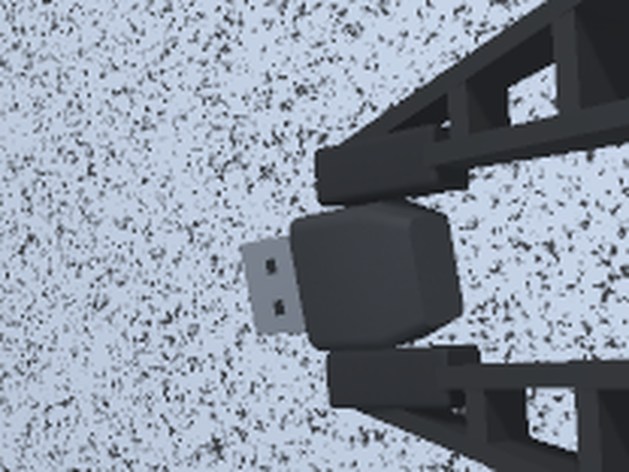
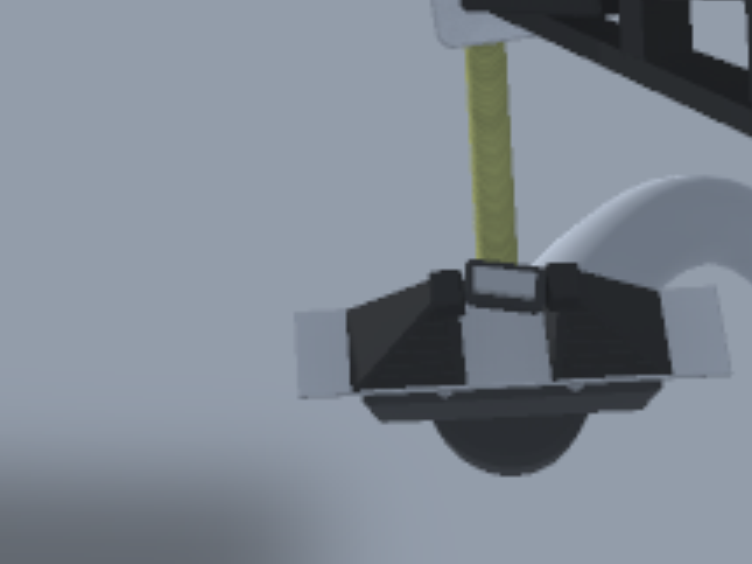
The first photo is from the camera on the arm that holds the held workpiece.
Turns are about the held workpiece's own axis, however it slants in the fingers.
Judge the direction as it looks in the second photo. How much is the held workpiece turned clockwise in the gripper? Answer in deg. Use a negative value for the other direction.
10
